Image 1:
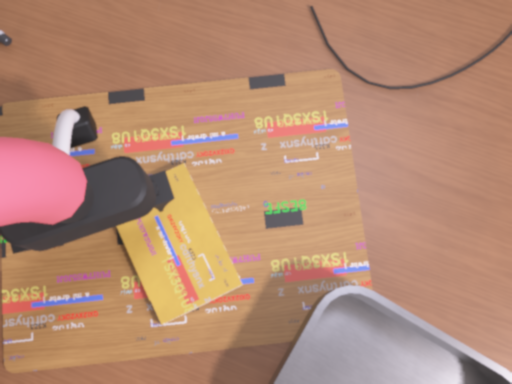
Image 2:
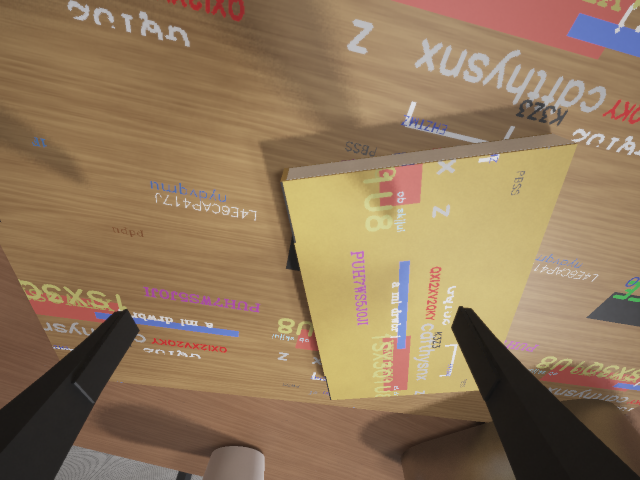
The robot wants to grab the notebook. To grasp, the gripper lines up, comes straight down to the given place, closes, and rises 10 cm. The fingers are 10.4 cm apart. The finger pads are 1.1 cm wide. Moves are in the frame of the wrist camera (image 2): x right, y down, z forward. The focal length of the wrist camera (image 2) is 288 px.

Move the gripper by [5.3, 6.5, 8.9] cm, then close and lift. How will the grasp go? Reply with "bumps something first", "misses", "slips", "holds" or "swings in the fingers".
bumps something first

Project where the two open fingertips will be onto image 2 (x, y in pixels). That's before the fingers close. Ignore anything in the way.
[307, 382] and [471, 381]

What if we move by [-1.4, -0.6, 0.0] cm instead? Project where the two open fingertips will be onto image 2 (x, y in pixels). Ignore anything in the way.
[91, 301] and [410, 298]

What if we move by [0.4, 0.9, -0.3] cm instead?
[140, 350] and [471, 347]

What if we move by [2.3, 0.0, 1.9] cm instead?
[225, 306] and [490, 303]

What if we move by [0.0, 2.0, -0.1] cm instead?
[131, 381] and [456, 379]
